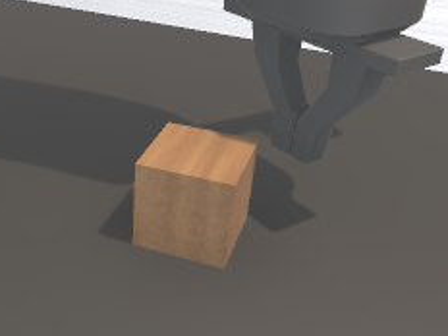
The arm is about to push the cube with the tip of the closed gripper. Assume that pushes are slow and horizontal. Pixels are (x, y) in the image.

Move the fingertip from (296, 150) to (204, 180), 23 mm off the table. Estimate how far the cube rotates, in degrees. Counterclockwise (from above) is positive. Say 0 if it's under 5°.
-13
